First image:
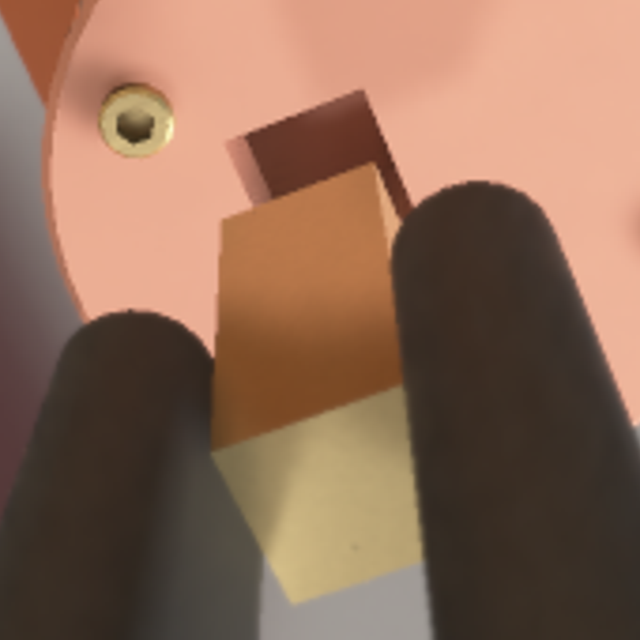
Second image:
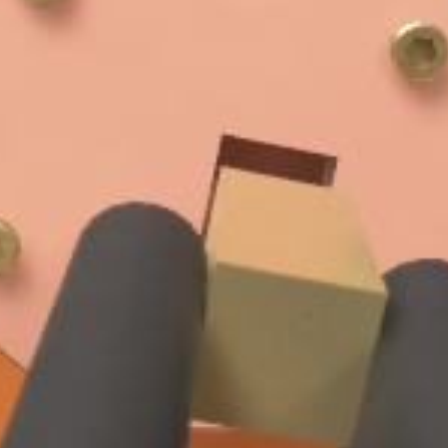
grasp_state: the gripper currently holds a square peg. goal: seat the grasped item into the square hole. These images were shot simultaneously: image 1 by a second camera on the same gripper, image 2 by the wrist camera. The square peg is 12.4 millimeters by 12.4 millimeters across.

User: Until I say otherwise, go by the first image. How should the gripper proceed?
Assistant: It's lined up and straight, so guide it straight in.
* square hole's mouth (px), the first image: [321, 179]
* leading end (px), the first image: [327, 258]
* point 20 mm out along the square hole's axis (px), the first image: [330, 285]
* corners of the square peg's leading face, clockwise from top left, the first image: [220, 219], [373, 161], [431, 296], [283, 350]
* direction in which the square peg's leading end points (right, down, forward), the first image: [-0.04, -0.24, 0.97]
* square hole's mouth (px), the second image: [268, 202]
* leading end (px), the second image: [272, 240]
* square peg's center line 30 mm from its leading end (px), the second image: [283, 347]
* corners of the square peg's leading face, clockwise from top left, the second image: [221, 166], [349, 191], [321, 312], [195, 288]
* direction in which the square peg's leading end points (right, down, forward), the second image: [-0.02, -0.05, 1.00]
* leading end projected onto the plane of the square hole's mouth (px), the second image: [268, 202]
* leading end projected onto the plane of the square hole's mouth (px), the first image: [320, 179]
